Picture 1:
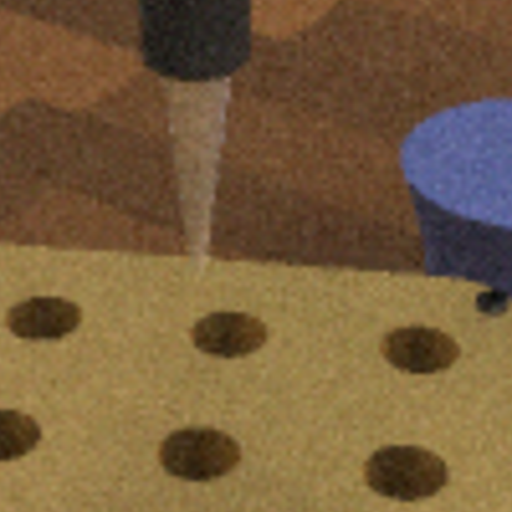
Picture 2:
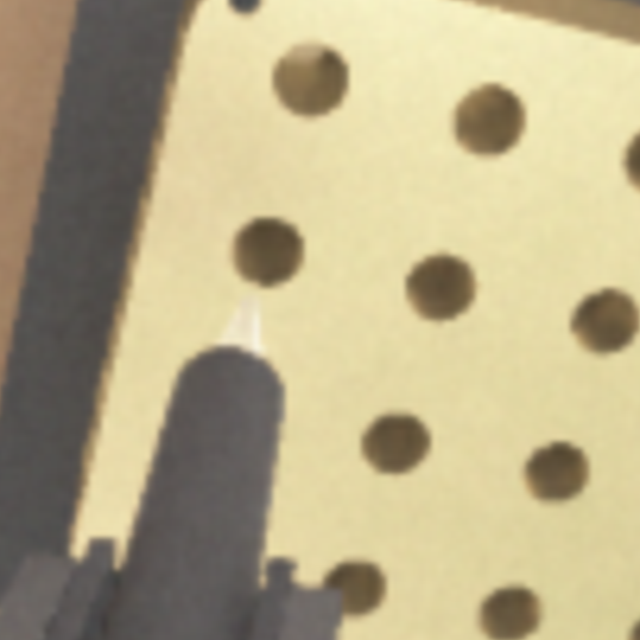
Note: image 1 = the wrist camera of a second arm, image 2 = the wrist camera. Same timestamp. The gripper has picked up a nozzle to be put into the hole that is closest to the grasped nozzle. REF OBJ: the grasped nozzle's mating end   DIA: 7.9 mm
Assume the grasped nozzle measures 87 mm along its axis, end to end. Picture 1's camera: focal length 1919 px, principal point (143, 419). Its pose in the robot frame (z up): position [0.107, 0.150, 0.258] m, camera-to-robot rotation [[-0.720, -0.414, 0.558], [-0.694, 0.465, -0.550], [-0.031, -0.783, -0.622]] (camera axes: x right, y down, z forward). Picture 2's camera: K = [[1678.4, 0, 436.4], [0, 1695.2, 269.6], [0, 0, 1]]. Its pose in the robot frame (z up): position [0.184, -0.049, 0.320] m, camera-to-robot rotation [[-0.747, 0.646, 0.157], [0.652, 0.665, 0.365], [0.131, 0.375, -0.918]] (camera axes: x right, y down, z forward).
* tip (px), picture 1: (198, 271)
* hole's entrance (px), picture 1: (228, 333)
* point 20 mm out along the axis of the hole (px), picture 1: (227, 189)
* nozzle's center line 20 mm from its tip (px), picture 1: (196, 112)
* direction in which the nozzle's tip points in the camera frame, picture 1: [0.03, 0.85, 0.53]
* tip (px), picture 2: (249, 301)
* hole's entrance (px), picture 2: (268, 252)
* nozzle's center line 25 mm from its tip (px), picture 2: (230, 390)
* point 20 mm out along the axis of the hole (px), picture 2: (274, 317)
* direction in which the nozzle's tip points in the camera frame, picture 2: [-0.02, -0.36, 0.93]
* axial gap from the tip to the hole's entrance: 0.008 m
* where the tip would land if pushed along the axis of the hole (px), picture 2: (248, 277)
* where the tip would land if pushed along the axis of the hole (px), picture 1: (198, 323)
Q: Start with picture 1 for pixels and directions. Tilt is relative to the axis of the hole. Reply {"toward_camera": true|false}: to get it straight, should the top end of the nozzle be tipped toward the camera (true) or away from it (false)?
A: {"toward_camera": true}
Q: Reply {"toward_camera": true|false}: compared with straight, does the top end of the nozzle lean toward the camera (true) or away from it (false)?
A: {"toward_camera": false}
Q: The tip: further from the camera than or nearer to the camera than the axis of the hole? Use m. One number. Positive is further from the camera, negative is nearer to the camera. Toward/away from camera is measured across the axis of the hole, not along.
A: 0.002
